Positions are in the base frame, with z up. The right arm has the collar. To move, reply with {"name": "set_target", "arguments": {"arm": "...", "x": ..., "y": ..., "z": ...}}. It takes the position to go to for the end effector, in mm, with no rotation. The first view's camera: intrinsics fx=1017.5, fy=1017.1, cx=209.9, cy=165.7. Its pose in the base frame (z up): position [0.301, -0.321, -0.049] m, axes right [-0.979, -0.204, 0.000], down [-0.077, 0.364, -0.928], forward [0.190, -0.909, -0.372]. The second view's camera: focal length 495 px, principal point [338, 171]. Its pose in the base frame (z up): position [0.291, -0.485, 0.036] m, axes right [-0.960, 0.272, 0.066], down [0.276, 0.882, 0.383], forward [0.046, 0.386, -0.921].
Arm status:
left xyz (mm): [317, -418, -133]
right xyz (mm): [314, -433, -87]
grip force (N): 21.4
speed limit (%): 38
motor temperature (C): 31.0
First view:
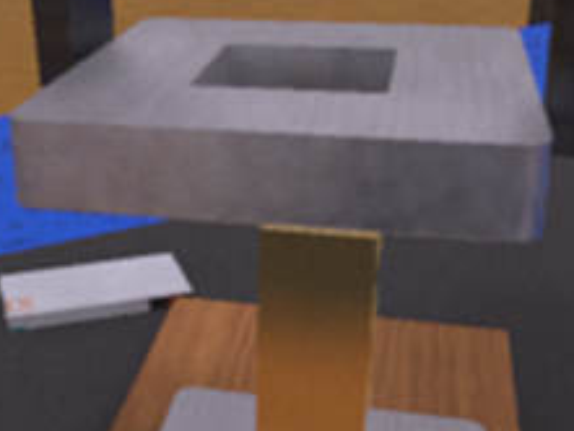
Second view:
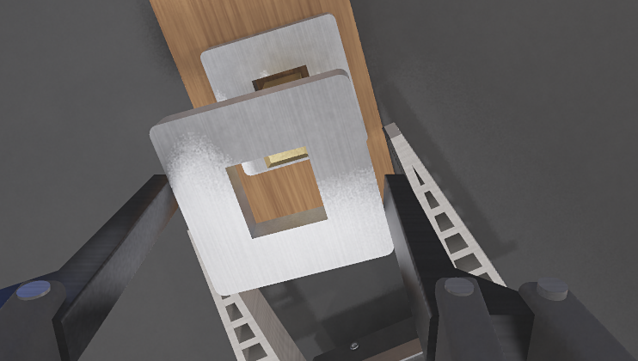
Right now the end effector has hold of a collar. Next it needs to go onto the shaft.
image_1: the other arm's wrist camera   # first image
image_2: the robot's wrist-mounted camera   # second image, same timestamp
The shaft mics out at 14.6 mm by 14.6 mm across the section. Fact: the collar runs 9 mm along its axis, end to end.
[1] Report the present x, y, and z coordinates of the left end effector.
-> [317, -418, -133]

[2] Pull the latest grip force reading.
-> 21.4 N

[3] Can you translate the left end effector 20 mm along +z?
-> {"name": "set_target", "arguments": {"arm": "left", "x": 317, "y": -418, "z": -113}}
